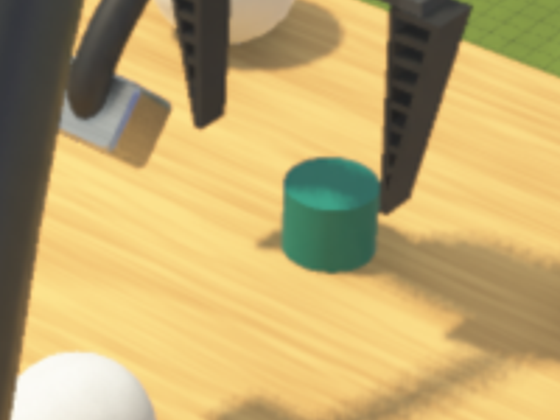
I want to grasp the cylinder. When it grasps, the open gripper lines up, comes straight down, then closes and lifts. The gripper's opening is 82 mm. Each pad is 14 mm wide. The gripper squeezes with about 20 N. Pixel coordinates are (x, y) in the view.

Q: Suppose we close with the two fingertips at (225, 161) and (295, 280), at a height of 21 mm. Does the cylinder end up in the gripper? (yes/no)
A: no
